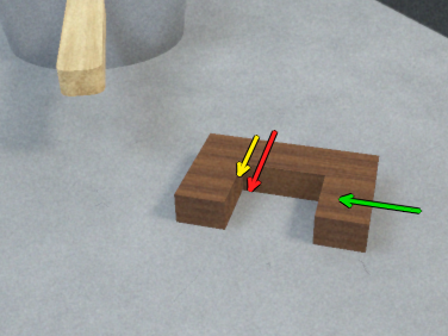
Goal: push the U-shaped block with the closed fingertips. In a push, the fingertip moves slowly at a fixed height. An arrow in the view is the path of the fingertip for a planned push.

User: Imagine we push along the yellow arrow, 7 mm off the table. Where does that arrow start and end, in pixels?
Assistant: From (256, 137) to (239, 174)

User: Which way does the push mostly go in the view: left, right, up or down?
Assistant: down

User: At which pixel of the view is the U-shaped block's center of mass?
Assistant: (282, 182)

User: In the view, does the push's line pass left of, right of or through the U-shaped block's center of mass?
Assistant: Left of it

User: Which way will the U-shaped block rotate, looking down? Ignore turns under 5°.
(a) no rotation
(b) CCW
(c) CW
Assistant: b
